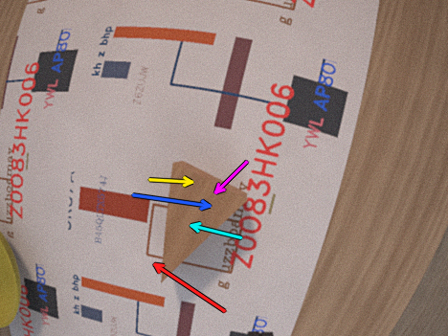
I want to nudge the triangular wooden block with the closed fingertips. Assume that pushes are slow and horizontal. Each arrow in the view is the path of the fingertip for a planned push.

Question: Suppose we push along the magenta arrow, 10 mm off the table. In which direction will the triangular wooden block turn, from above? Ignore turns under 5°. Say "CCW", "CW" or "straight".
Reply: straight
